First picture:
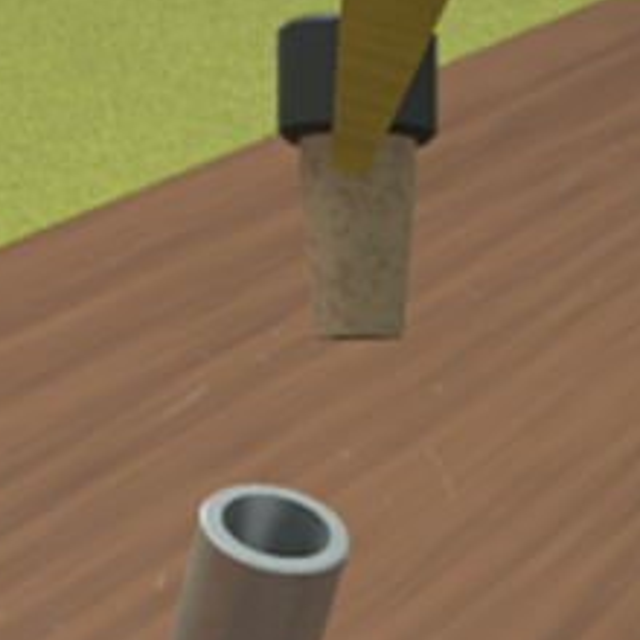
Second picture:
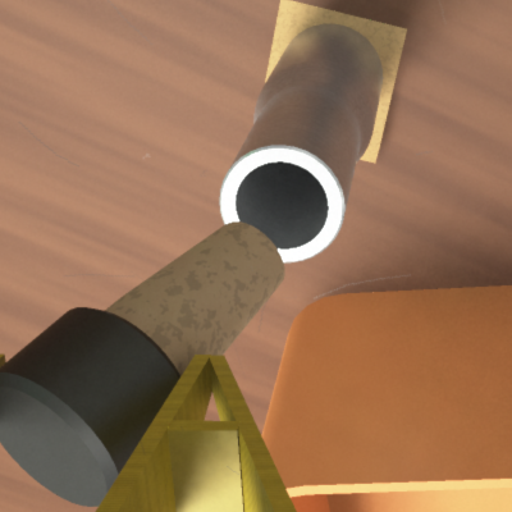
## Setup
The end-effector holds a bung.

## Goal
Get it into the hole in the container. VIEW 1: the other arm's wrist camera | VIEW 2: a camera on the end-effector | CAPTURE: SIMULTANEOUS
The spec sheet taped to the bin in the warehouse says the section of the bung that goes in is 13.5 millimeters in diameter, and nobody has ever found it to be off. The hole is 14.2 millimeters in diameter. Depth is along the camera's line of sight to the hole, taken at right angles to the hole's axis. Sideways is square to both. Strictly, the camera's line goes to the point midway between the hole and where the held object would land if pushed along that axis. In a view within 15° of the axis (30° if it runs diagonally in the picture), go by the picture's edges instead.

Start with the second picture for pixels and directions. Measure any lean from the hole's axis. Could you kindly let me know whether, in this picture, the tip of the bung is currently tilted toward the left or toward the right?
The tip is tilted toward the right.
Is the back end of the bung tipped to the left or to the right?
left
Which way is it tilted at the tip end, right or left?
right
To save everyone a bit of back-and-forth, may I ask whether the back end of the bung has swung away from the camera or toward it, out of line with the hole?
Away
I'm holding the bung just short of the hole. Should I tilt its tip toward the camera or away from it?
Away from the camera.
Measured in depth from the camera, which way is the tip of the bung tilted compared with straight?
Toward the camera
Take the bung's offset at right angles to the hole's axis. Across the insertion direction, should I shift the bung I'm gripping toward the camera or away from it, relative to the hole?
I should shift it away from the camera.
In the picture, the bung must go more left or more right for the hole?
More right
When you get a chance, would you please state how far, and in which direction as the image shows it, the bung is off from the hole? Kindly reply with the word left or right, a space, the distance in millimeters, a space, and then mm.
left 1.4 mm
